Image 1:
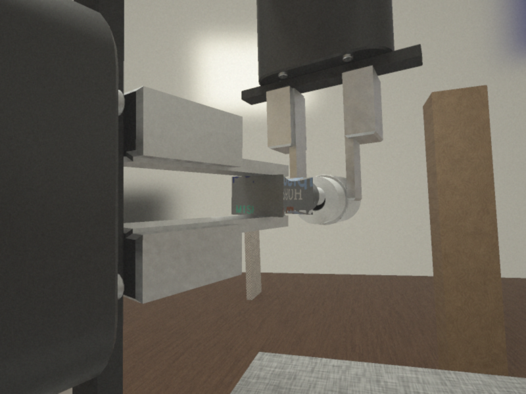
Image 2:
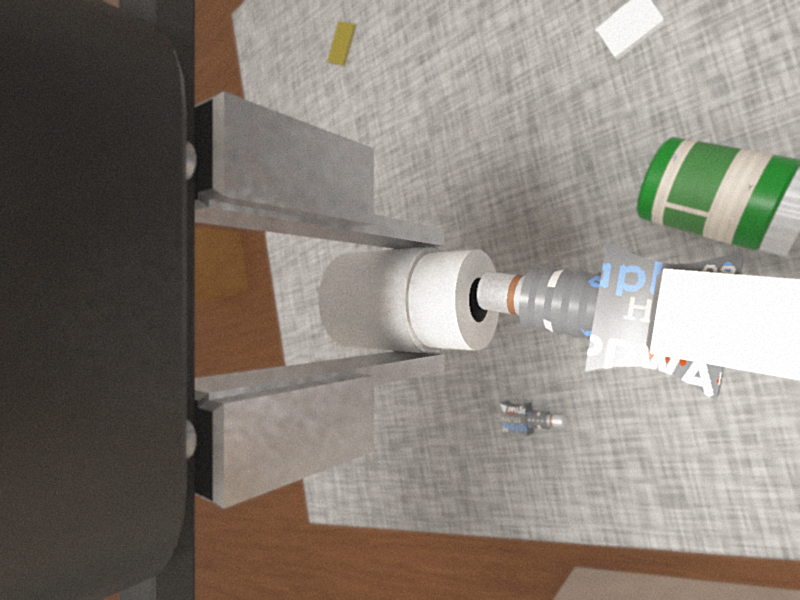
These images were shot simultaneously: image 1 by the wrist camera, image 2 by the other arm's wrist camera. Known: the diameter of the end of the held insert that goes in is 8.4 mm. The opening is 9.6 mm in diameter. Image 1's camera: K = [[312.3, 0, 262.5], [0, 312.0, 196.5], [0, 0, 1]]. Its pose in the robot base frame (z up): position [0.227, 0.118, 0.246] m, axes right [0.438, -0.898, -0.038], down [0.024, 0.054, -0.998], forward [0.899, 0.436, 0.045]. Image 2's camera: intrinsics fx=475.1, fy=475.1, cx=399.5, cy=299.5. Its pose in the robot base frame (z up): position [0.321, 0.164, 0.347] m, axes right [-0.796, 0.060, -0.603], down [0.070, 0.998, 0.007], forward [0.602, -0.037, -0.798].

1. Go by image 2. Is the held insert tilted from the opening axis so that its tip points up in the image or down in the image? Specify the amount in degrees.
Up, 8°

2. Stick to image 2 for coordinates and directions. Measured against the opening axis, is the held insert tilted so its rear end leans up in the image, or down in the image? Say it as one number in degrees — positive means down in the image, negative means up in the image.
8

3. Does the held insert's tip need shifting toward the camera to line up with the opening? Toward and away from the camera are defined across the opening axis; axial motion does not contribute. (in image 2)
No

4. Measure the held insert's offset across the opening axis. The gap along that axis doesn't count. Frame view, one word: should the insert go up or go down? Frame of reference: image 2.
down
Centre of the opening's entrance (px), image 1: (315, 200)
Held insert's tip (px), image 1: (317, 196)
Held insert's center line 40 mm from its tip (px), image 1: (264, 195)
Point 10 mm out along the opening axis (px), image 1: (307, 200)
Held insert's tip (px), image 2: (485, 290)
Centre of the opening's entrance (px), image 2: (479, 299)
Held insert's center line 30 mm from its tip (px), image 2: (632, 312)
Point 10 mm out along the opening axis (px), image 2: (521, 299)
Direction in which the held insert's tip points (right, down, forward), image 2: [-0.80, -0.14, 0.59]
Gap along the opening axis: 2 mm
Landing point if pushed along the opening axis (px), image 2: (475, 290)
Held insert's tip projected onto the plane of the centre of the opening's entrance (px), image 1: (319, 196)
